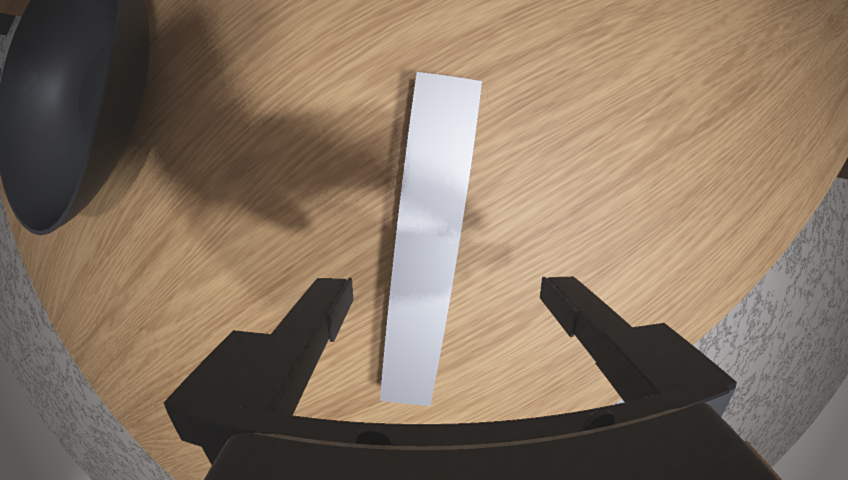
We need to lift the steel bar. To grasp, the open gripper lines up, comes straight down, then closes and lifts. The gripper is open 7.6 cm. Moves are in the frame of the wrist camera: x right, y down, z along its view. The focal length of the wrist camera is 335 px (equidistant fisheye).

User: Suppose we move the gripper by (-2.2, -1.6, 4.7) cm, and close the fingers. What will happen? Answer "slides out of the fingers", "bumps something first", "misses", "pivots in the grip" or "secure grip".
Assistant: secure grip
